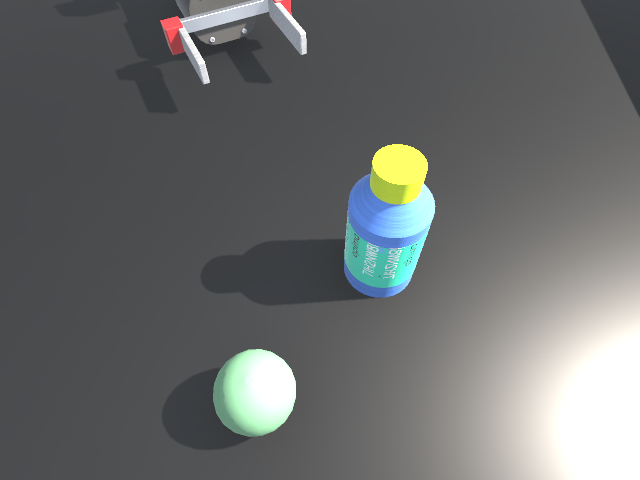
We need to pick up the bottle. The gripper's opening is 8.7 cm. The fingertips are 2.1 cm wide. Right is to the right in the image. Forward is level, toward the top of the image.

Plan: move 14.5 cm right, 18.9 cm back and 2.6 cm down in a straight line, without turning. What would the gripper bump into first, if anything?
The table
